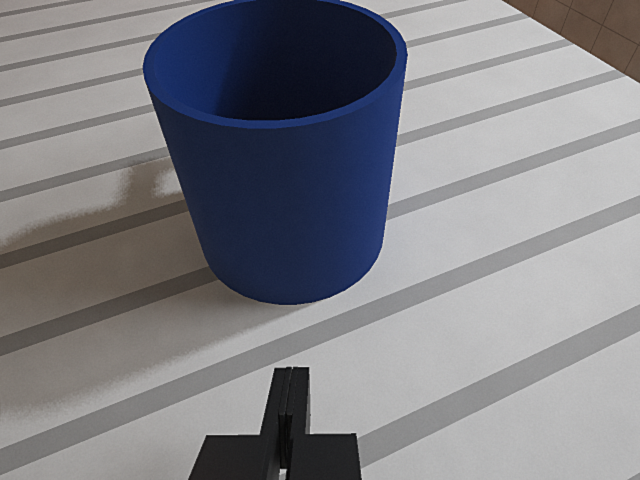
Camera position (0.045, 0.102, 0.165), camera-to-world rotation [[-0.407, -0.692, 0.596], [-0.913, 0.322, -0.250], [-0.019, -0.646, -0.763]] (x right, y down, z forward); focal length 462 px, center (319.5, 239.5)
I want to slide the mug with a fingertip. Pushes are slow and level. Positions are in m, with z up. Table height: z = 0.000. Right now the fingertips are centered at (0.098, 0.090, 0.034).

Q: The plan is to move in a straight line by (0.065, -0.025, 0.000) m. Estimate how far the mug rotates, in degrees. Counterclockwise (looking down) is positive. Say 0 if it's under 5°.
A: 0

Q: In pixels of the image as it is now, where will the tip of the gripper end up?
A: (290, 215)

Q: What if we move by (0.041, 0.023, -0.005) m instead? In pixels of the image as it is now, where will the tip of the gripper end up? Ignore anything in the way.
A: (185, 316)

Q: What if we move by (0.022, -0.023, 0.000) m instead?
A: (332, 302)
